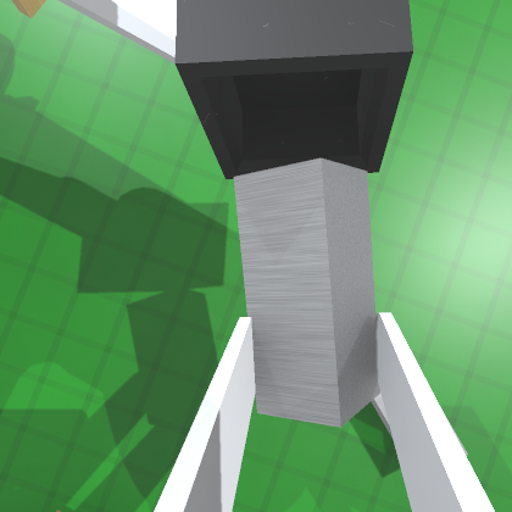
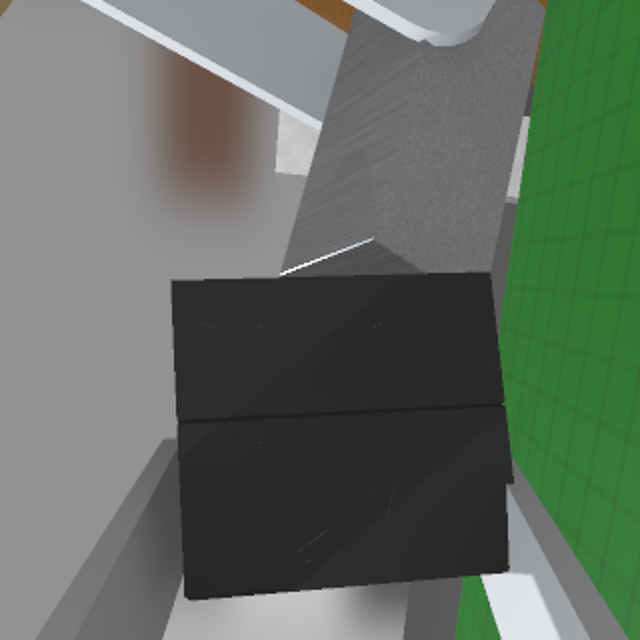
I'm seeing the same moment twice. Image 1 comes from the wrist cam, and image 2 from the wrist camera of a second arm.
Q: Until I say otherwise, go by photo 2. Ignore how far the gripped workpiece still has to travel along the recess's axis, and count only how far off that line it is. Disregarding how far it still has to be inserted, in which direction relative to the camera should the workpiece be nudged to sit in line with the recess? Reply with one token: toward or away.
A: toward
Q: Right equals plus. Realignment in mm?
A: -10 mm
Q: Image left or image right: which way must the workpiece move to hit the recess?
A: Image left
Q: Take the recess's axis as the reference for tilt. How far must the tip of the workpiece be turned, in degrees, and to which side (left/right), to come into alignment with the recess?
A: 17.9 degrees, right
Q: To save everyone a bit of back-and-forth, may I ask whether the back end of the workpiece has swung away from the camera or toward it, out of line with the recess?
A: Away
